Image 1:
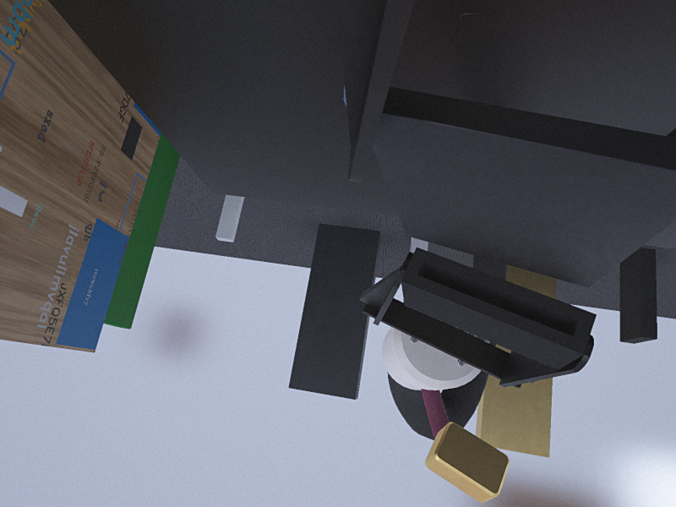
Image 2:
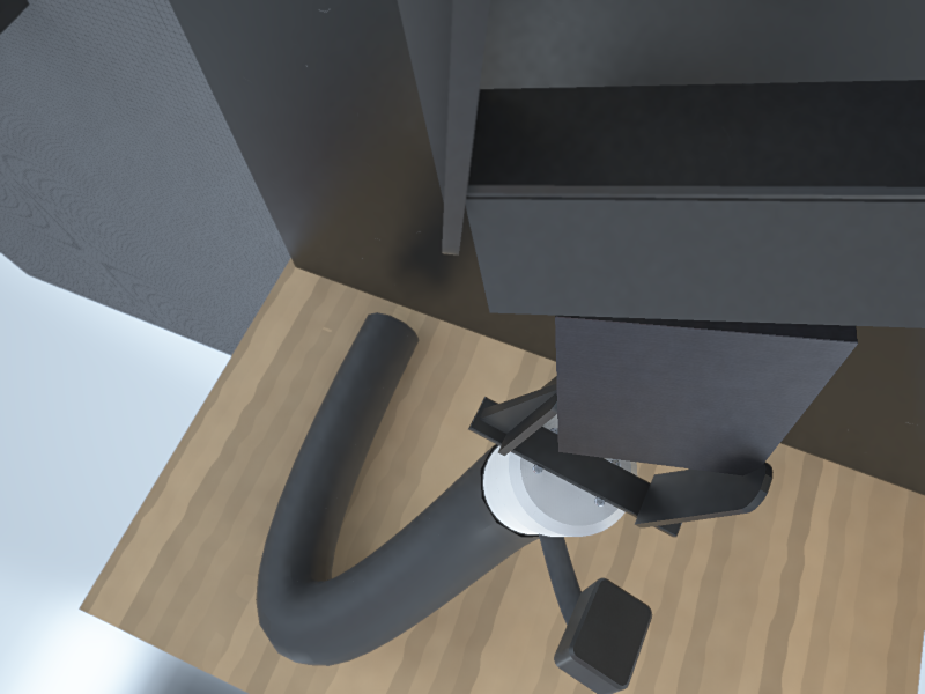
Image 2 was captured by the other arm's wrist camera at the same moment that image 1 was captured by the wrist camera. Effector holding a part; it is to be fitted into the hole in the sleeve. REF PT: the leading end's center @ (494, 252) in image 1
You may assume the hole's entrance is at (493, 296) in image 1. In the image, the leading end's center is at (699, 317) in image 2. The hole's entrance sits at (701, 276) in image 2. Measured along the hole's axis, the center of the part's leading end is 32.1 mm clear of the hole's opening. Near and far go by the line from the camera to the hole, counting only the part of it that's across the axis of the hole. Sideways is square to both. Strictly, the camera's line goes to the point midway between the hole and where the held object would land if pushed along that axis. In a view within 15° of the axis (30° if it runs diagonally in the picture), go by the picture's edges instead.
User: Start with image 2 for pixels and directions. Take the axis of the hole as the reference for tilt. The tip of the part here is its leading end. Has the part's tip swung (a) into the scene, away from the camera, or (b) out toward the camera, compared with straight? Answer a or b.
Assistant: a
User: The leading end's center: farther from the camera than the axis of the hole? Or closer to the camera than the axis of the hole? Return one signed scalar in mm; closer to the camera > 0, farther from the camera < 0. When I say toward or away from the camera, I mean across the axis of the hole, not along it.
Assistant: -8
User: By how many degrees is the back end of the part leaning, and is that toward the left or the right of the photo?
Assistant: 4°, toward the right.
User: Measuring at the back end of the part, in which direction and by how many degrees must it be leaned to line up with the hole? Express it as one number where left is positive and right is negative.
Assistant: +4°
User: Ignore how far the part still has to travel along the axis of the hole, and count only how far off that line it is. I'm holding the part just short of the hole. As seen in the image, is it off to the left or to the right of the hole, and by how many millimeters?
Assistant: To the right, 3 mm
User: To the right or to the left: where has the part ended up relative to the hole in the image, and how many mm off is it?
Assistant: To the right, 3 mm
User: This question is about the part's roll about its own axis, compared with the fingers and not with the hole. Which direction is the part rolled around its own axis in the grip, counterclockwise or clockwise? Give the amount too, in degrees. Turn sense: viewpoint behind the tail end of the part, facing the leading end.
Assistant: Clockwise, 15°
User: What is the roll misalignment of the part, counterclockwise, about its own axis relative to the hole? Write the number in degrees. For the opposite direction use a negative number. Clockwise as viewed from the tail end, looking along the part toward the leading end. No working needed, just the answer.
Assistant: 4
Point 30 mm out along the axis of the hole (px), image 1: (504, 273)
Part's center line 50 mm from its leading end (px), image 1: (504, 206)
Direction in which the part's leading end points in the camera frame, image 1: [0.25, 0.26, 0.93]
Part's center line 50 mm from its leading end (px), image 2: (670, 404)
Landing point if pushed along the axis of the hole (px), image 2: (734, 250)
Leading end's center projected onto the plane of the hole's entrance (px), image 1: (484, 280)
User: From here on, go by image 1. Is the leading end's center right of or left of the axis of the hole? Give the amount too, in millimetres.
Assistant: Left, 6 mm
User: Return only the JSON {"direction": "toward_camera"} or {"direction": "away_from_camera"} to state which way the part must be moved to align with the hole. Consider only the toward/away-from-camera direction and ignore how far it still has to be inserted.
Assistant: {"direction": "toward_camera"}
